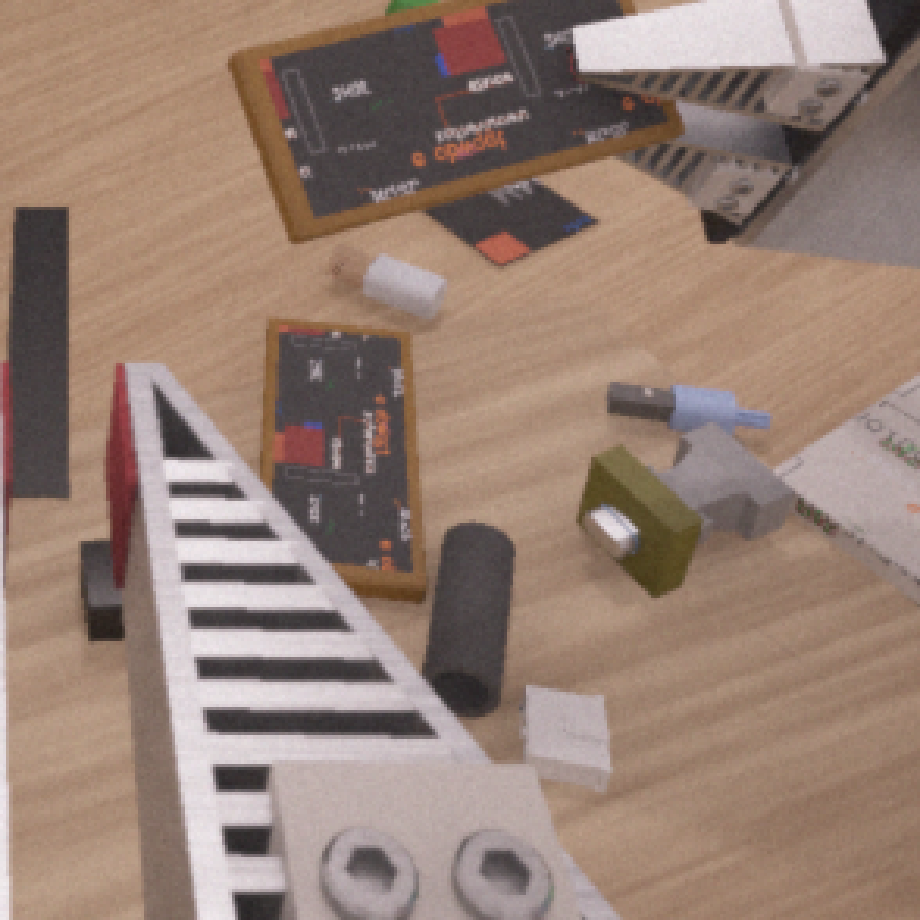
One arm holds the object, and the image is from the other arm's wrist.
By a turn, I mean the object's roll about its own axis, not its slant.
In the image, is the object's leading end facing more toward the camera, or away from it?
Toward
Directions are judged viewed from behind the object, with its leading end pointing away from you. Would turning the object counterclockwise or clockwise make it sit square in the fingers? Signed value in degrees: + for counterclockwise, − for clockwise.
-20
